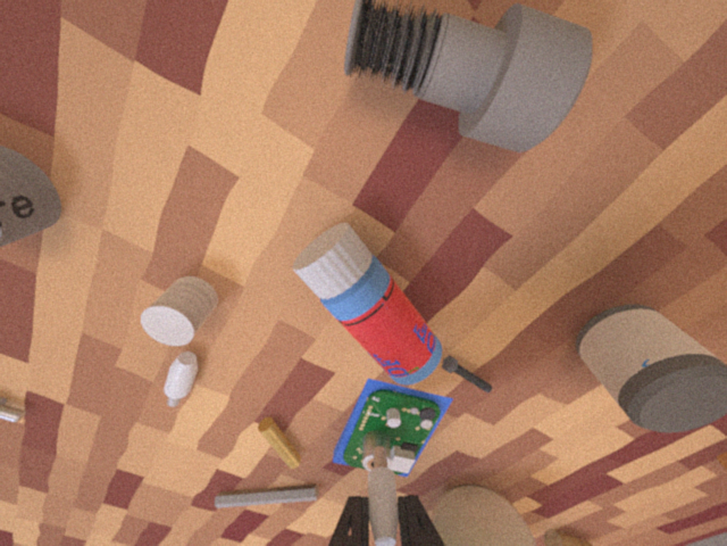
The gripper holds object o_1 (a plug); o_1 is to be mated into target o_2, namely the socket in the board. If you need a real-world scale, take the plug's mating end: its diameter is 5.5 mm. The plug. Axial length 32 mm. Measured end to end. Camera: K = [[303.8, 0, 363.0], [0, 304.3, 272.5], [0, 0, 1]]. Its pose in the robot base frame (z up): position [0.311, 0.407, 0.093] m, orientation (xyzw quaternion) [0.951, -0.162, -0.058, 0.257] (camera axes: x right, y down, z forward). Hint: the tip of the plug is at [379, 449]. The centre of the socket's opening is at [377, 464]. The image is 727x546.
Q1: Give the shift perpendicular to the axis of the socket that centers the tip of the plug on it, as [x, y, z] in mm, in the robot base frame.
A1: [-5.6, -14.5, 1.7]
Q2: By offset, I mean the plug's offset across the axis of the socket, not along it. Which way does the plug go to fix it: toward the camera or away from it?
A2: Away from the camera, 15.6 mm.
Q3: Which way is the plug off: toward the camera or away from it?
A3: Toward the camera, 15.6 mm.
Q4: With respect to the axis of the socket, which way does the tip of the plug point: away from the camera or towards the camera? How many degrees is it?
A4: 0°
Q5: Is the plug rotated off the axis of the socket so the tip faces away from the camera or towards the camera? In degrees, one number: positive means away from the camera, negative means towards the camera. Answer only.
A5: 0
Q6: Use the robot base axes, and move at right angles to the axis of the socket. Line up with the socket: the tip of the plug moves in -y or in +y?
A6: -y
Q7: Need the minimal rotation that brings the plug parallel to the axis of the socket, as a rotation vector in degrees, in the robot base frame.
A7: [0, 0, 0]
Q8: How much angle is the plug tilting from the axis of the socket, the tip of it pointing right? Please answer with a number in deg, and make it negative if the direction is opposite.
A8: 0
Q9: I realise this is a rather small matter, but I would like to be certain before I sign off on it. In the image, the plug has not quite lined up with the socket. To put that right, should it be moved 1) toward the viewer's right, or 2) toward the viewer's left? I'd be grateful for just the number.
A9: 2
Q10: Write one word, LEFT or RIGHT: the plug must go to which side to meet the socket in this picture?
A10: LEFT
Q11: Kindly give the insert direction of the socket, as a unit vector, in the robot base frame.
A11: [-0.07, -0.09, -0.99]
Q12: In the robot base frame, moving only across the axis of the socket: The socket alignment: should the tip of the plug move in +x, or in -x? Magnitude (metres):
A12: -x, 0.0056 m
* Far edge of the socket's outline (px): [377, 468]
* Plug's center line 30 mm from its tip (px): [384, 534]
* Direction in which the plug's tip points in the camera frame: [-0.01, -0.41, 0.91]
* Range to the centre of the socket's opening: 16.2 cm
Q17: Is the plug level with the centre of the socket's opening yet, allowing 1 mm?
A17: No
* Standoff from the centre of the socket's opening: 0.0038 m
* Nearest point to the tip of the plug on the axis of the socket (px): [377, 472]
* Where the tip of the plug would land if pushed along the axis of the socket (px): [379, 440]
